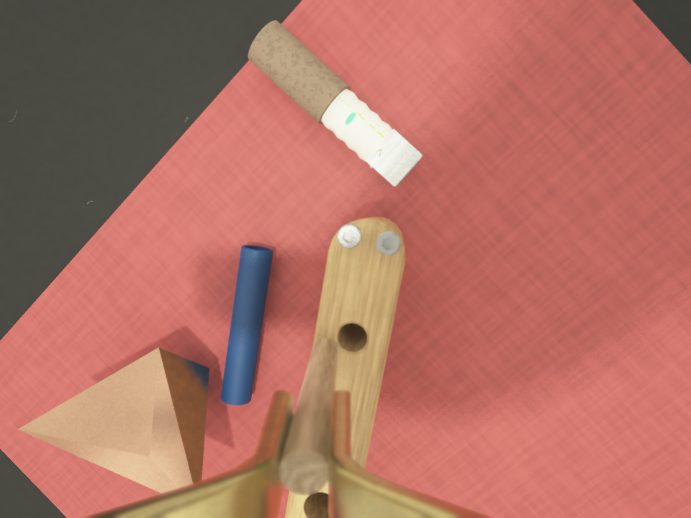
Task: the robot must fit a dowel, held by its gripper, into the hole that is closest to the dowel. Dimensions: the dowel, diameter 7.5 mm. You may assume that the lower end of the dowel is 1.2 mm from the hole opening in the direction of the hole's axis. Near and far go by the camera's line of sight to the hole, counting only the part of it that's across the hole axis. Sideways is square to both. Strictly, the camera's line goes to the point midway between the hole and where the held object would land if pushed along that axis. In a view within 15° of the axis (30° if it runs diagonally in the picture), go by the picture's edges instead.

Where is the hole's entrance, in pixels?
(351, 338)

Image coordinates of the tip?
(325, 350)

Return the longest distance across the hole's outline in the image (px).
30 px

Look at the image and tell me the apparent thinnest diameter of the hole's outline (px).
29 px

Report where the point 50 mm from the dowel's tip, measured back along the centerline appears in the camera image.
(307, 454)

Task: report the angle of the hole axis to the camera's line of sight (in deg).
19°

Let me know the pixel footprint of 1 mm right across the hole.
3.6

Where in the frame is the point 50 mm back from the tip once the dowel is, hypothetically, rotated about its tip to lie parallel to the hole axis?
(270, 453)

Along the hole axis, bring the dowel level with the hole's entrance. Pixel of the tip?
(326, 349)

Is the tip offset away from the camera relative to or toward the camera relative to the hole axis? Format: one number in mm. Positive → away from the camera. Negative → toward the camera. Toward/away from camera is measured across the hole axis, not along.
6

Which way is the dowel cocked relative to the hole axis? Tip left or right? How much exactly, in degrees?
left, 6°

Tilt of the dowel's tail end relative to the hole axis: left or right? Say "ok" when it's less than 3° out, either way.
right

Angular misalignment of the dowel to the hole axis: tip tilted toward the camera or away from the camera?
away

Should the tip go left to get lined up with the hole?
no

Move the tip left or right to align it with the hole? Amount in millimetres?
right, 5 mm
